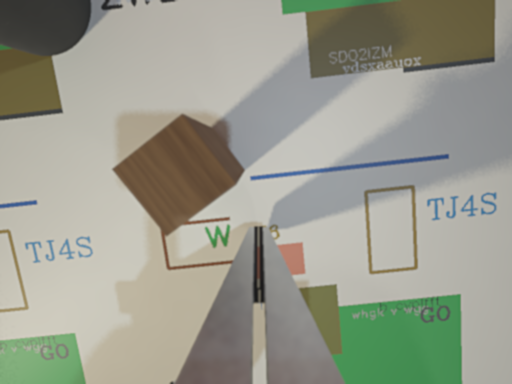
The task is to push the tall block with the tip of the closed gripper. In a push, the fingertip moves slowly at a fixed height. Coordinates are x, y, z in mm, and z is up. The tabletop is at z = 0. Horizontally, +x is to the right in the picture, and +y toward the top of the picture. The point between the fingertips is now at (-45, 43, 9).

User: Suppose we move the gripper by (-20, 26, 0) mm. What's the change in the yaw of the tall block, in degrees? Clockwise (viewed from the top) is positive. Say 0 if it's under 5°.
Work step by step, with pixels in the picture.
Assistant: The push goes from (258, 235) to (217, 183).
In the picture, it goes mostly up.
The center of mass is at (195, 169). Projected to the push's height, it's at (205, 166).
The push's line passes through the center of mass.
Pushing up, through the center of mass, slides it with almost no turn.
Answer: 0

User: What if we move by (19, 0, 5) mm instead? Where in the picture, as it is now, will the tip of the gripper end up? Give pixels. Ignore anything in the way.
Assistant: (297, 238)
